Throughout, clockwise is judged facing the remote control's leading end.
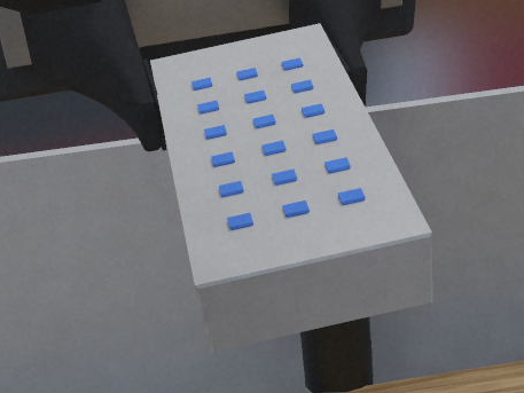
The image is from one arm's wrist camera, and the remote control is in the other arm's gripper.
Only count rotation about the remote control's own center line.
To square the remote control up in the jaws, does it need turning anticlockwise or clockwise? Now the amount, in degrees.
5° clockwise
